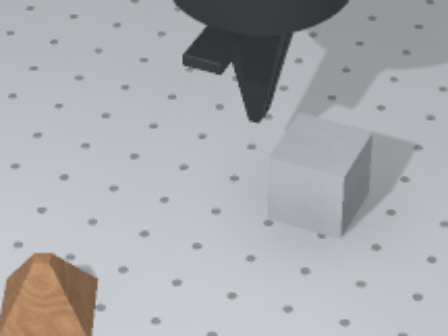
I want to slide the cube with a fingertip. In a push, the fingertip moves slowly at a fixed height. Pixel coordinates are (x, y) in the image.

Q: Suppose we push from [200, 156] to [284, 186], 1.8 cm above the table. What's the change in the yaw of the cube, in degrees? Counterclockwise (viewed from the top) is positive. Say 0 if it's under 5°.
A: 13
